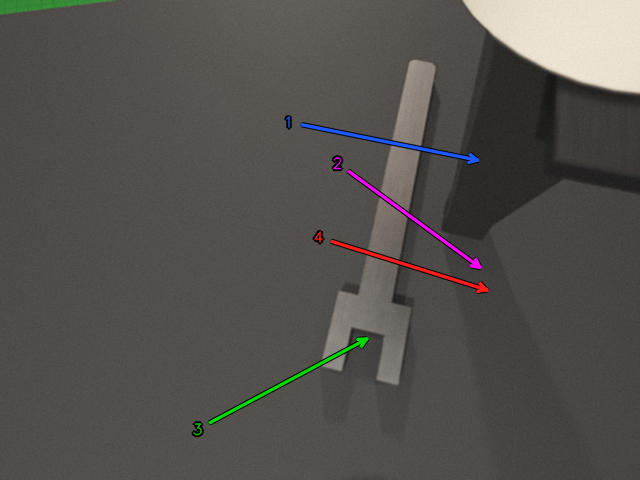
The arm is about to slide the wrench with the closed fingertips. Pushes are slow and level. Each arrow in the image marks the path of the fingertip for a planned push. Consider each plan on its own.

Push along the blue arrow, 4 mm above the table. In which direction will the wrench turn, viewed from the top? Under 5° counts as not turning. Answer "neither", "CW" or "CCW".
CW

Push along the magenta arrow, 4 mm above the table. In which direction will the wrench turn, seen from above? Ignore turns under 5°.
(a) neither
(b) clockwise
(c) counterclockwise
b
